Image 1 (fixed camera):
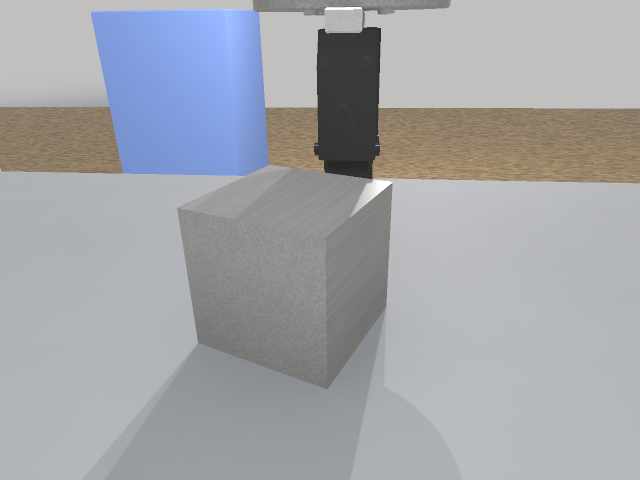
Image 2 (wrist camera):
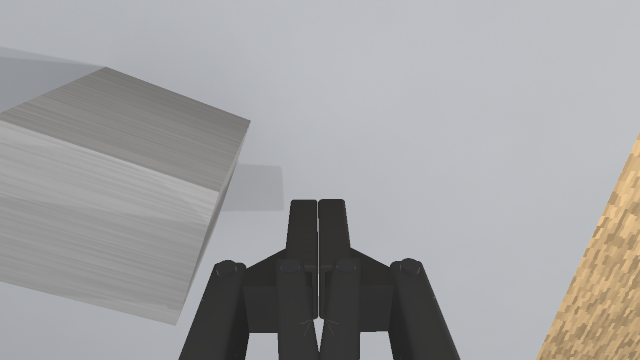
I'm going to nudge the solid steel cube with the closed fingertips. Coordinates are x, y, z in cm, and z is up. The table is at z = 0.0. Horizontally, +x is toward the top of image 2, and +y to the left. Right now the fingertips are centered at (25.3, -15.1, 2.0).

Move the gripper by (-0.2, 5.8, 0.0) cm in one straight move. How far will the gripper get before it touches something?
About 0.7 cm
